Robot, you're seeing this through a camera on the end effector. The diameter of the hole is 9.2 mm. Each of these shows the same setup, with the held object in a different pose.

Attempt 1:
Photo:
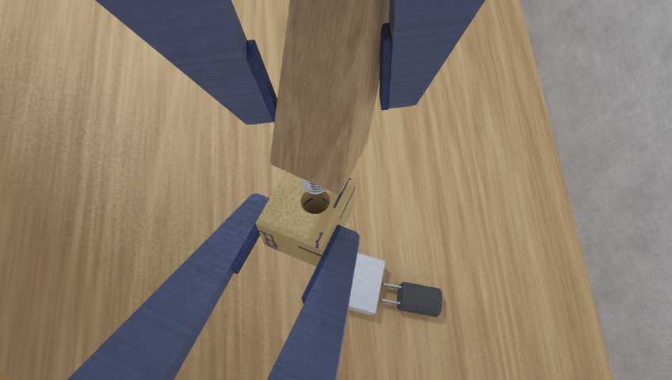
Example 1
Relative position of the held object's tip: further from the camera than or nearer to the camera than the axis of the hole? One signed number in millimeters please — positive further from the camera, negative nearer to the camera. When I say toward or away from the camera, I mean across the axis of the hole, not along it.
1.6

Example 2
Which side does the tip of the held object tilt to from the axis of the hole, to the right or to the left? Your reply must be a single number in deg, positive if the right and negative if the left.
-9

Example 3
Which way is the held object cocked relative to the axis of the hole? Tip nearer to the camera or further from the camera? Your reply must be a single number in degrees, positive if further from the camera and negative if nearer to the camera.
0

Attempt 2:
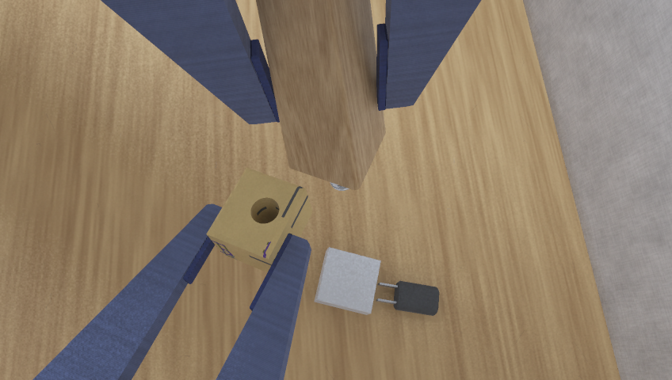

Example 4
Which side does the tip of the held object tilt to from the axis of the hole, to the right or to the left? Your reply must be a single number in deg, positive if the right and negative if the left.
0

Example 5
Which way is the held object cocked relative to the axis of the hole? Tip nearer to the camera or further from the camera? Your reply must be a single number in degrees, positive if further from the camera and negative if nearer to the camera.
0

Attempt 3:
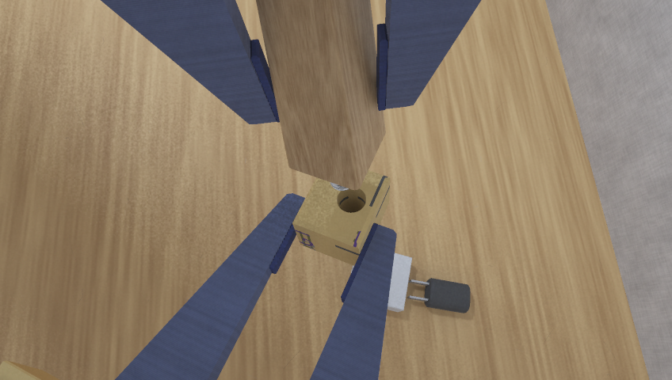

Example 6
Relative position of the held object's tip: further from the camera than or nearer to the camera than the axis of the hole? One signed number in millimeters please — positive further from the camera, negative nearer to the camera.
3.1

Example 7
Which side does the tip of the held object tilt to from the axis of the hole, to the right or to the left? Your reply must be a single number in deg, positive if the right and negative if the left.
1

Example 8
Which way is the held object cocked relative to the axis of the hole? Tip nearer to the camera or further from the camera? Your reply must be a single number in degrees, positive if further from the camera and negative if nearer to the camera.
0

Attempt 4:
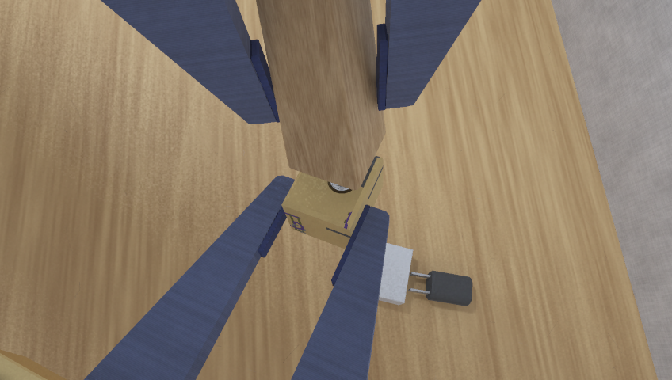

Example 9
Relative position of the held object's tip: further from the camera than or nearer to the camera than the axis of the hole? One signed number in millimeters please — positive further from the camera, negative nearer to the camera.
0.0

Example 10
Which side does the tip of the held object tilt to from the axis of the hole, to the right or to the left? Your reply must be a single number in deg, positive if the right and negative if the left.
0

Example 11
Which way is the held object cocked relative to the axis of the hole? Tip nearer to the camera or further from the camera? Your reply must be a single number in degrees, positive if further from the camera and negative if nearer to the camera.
0

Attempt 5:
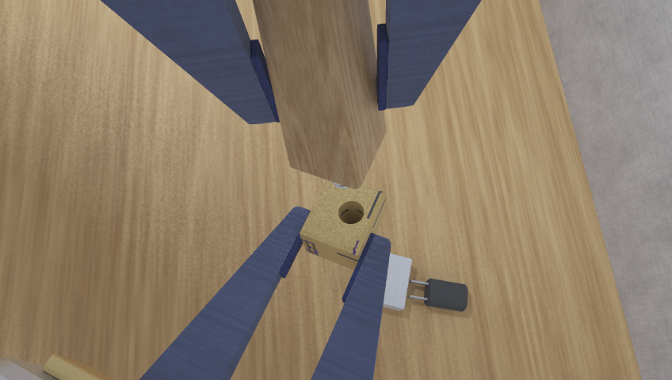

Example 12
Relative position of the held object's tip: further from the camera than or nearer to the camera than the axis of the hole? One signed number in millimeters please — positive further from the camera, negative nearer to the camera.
-1.7

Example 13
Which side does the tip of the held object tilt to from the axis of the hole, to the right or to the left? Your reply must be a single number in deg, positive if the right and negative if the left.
1

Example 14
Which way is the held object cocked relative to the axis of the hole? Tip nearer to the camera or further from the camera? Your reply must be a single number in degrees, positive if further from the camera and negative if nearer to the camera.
1

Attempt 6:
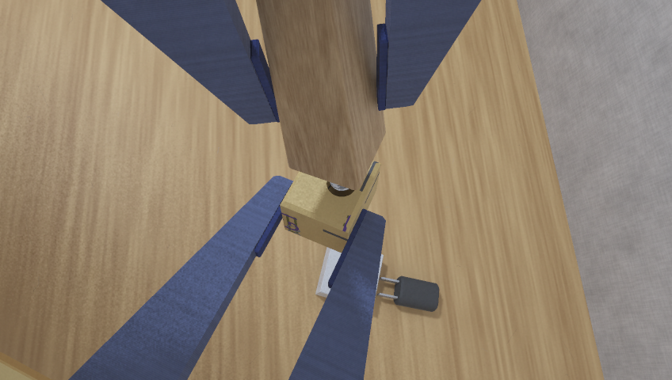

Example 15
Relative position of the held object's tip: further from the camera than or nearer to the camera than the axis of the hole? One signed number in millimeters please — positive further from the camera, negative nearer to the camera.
0.1

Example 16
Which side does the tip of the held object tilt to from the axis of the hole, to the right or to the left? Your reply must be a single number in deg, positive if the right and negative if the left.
6

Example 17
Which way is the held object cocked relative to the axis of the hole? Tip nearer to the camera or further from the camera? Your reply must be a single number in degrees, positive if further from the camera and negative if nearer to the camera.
1

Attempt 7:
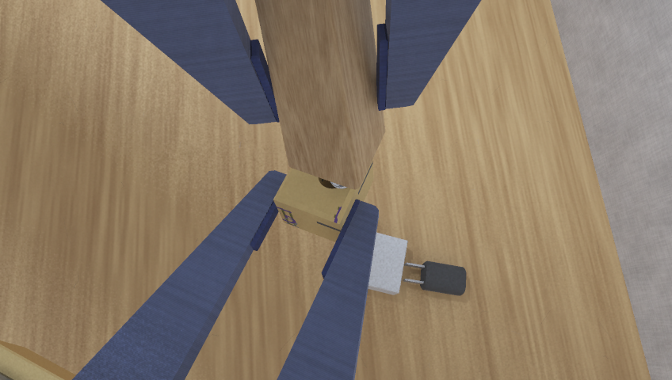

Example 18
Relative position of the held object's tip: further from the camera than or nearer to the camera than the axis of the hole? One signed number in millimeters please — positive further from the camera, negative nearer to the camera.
-2.5

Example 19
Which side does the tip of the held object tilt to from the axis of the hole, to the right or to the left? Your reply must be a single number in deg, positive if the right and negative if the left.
0

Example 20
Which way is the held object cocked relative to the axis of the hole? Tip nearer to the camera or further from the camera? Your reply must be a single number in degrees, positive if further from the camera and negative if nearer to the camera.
0
